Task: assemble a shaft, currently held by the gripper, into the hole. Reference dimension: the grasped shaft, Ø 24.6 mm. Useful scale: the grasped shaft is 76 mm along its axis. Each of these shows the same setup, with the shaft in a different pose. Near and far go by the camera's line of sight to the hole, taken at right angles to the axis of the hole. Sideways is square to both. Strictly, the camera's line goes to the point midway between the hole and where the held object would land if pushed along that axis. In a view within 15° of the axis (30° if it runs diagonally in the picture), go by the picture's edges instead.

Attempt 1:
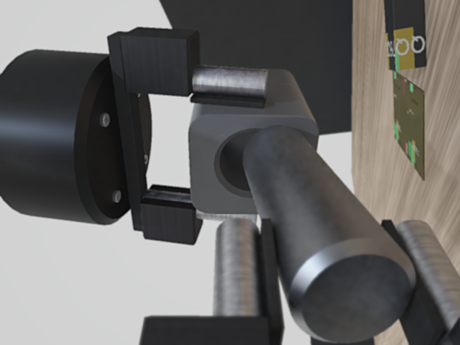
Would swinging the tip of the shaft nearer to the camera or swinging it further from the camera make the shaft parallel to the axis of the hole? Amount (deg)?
Nearer, 7°
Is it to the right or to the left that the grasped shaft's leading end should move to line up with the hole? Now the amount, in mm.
Left, 8 mm
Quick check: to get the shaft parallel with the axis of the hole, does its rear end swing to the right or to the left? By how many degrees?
Left, 6°
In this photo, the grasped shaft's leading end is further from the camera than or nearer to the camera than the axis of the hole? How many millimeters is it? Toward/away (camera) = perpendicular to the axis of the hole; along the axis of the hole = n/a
Nearer, 4 mm
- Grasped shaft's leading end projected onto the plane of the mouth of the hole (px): (274, 152)
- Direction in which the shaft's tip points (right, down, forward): [-0.09, -0.39, 0.92]

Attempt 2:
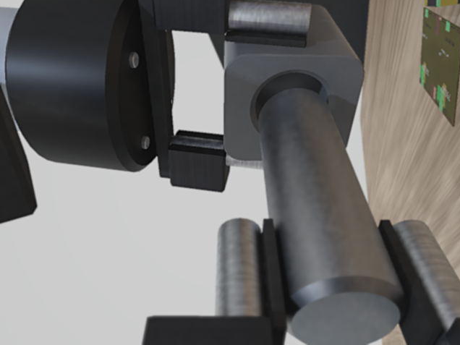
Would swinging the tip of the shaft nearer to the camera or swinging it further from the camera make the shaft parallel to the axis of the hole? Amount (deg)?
0°
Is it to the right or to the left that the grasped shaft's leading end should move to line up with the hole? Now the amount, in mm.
0 mm
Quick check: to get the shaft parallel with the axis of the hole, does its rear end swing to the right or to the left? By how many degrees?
0°
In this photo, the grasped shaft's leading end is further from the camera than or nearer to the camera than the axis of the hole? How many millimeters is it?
0 mm
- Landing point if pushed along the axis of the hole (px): (291, 109)
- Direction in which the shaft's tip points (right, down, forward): [0.00, -0.63, 0.78]

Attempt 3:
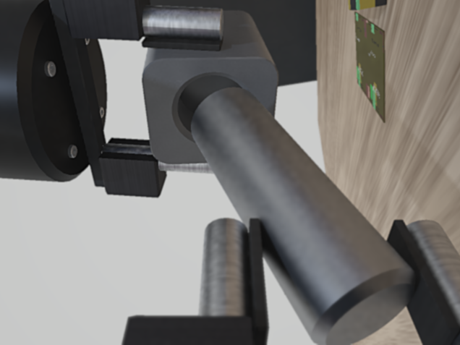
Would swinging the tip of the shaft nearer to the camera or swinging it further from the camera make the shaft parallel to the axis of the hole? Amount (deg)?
Further, 6°
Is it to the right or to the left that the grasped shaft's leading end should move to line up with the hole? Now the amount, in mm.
Left, 3 mm
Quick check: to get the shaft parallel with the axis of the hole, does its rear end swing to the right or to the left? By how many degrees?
Left, 17°
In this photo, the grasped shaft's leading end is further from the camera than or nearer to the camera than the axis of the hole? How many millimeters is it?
Nearer, 4 mm
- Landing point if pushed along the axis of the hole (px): (221, 99)
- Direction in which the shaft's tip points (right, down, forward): [-0.39, -0.61, 0.69]

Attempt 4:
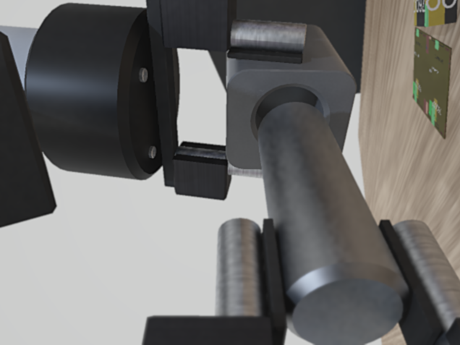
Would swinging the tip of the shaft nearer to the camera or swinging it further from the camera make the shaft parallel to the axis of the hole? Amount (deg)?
Nearer, 3°
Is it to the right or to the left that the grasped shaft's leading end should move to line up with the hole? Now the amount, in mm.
0 mm
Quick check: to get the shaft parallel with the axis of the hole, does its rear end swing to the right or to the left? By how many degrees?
Left, 1°
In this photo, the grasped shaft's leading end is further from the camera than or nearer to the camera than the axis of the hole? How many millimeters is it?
Nearer, 2 mm
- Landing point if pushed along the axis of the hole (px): (287, 115)
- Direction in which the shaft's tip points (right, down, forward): [0.00, -0.54, 0.84]

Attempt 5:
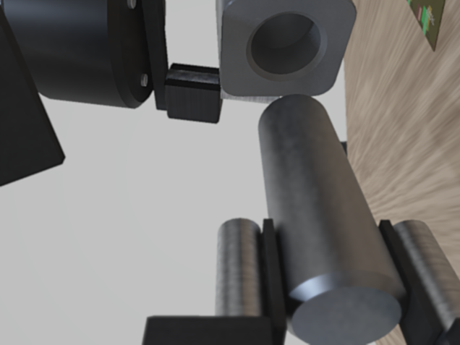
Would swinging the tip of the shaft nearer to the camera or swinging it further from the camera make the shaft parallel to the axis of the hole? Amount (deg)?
Nearer, 16°
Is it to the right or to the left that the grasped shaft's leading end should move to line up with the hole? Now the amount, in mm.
Right, 4 mm
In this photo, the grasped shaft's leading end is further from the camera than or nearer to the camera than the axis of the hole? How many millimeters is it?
Further, 9 mm
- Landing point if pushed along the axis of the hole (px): (281, 71)
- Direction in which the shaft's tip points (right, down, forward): [0.00, -0.59, 0.81]

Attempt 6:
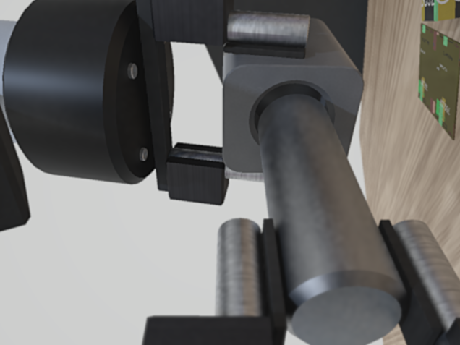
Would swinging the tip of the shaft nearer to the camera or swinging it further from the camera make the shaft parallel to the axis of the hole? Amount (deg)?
0°
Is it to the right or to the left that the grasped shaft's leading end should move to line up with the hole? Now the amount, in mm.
0 mm
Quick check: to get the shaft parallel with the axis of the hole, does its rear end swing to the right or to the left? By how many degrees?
0°
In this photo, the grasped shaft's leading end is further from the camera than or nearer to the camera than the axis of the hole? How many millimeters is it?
0 mm
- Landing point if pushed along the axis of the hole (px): (291, 120)
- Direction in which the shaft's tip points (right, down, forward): [0.00, -0.59, 0.81]

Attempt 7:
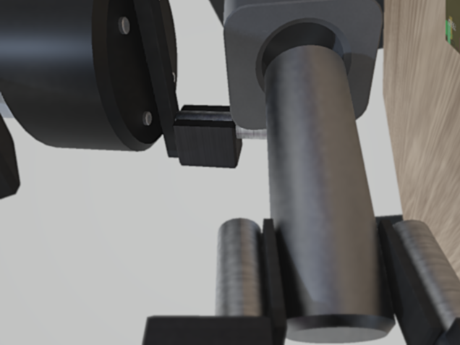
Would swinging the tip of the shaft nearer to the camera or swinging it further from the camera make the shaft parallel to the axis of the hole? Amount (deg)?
Further, 16°
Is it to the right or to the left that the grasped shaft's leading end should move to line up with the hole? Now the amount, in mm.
0 mm
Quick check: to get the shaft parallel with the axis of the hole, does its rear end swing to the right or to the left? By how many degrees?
Right, 8°
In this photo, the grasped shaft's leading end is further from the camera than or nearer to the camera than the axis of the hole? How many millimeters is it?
0 mm
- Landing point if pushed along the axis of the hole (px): (301, 66)
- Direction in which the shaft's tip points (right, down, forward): [0.01, -0.85, 0.53]

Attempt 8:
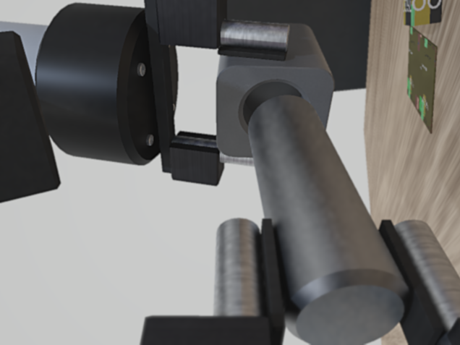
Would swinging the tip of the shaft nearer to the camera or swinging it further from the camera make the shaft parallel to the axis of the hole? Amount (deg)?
0°
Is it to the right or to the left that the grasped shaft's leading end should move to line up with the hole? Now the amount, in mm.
Left, 2 mm
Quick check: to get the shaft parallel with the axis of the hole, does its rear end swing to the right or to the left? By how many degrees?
Left, 5°
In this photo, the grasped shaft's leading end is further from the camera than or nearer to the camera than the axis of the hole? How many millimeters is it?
Nearer, 9 mm
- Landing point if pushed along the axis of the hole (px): (277, 91)
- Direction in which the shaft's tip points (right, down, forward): [-0.06, -0.58, 0.81]
